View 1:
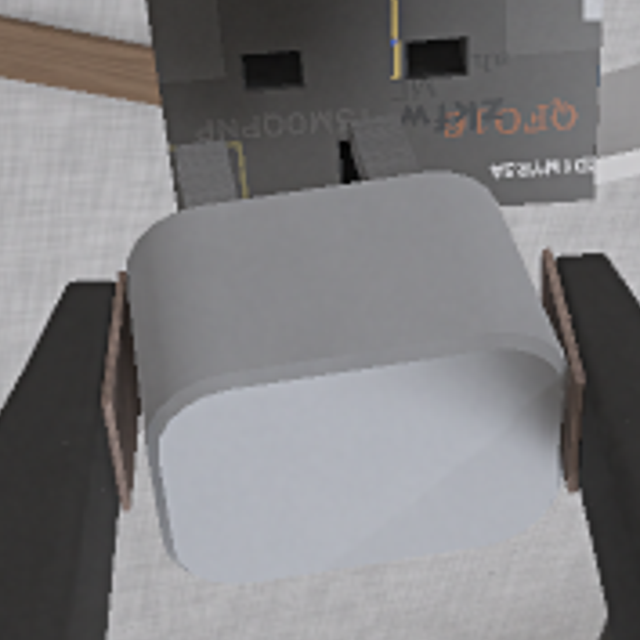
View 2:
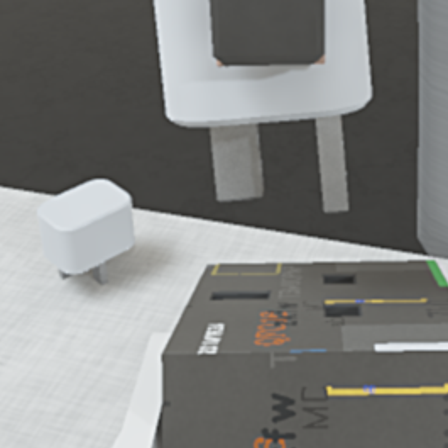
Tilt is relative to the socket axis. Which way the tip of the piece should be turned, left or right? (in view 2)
It should be turned to the left.
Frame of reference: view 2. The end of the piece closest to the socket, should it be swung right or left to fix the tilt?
It should be swung left.
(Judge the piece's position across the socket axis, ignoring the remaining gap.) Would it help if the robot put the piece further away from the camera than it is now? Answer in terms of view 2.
No
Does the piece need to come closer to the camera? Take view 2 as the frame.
Yes.
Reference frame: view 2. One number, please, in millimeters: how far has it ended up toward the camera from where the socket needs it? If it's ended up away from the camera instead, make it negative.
-9.4 mm
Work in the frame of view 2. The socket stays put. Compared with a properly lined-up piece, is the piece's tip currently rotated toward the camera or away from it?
The tip is rotated 8.2° away from the camera.
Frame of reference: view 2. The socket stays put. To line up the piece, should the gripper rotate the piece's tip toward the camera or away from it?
Rotate the tip 8.2° toward the camera.
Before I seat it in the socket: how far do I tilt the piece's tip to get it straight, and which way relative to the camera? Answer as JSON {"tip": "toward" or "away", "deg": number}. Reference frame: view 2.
{"tip": "toward", "deg": 8.2}
